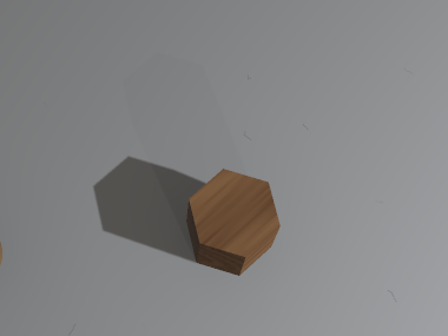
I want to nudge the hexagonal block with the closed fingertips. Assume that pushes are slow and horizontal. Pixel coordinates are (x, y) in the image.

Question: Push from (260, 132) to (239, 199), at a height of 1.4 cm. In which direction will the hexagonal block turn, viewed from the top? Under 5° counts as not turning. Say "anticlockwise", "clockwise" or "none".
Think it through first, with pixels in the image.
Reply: In the image, it goes mostly down.
The center of mass is at (231, 223).
The push's line passes through the center of mass.
Pushing down, through the center of mass, slides it with almost no turn.
Answer: none
